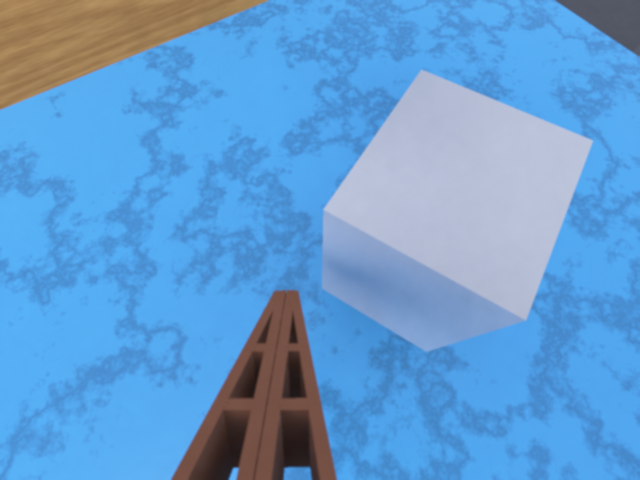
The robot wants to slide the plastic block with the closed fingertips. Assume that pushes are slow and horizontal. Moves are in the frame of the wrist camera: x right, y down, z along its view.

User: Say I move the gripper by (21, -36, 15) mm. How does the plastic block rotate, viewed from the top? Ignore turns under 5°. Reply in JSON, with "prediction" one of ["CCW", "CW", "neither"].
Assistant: {"prediction": "CW"}
